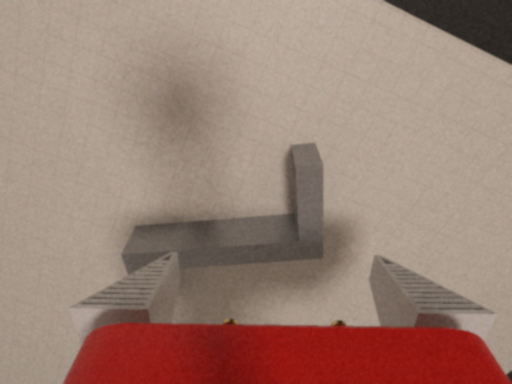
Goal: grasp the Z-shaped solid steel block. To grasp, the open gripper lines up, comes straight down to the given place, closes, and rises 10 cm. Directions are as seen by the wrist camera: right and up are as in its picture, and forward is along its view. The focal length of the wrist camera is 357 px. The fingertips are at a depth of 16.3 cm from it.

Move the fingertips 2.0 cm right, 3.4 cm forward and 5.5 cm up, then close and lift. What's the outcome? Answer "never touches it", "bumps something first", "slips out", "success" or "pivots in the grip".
pivots in the grip
